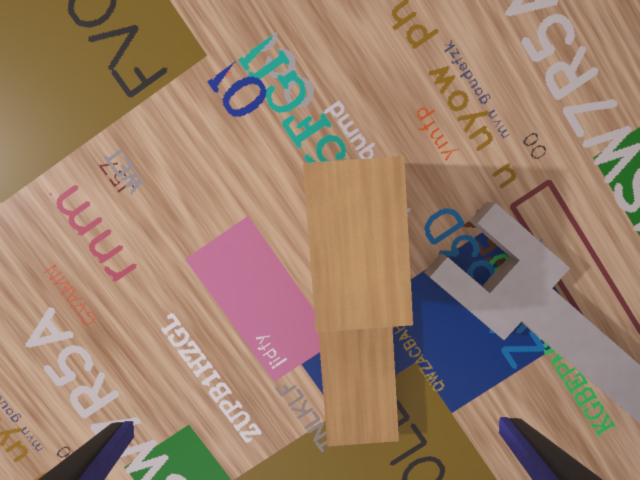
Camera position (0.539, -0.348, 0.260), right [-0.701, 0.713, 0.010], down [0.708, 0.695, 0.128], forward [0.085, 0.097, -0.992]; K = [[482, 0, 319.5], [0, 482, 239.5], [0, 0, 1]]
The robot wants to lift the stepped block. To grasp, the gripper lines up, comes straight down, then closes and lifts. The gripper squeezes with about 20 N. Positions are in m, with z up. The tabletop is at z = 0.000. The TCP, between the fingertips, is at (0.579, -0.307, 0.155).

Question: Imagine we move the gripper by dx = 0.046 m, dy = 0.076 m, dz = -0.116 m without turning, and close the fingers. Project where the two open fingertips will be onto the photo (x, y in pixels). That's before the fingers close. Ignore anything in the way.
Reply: (275, 471) and (446, 469)

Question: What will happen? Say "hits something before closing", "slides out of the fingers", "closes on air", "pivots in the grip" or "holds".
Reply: closes on air

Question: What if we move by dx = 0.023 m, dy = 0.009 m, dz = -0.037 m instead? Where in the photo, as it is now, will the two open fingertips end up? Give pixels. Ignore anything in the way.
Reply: (150, 435) and (419, 432)
